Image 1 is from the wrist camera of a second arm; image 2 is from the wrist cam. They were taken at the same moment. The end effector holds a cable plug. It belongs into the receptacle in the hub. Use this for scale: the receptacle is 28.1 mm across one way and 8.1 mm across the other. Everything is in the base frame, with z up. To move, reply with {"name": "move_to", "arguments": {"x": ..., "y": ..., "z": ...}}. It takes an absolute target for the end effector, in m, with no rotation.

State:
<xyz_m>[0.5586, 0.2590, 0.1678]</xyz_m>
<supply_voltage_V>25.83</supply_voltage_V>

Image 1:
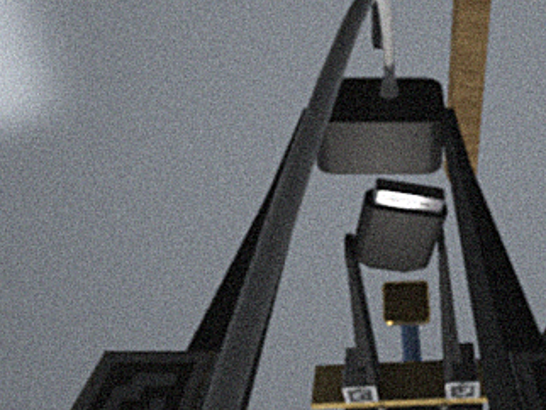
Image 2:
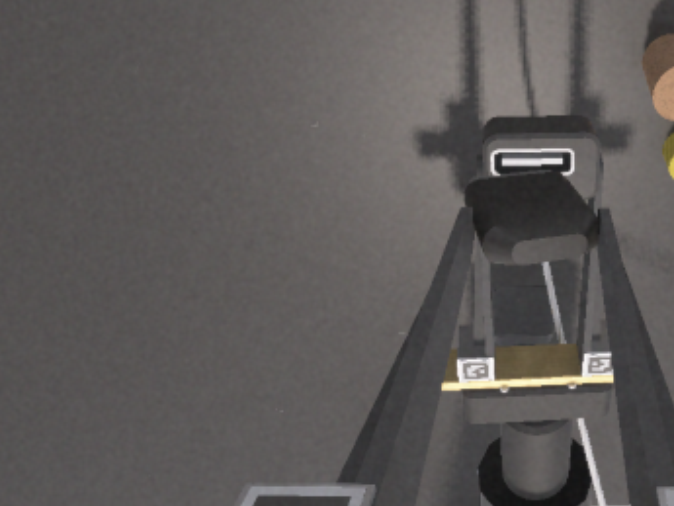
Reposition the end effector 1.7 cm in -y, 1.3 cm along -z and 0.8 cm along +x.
{"name": "move_to", "arguments": {"x": 0.5666, "y": 0.2420, "z": 0.1548}}
